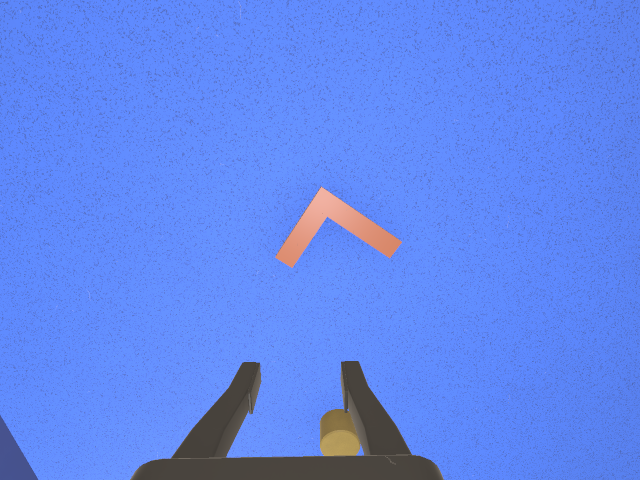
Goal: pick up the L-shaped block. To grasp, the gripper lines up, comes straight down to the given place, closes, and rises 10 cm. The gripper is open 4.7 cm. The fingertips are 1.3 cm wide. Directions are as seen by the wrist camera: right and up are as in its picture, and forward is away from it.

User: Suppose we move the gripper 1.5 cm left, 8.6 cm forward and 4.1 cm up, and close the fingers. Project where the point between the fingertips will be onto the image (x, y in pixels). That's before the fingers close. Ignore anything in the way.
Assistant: (291, 279)

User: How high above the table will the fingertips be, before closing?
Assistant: 0.7 cm

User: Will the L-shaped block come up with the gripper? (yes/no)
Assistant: no
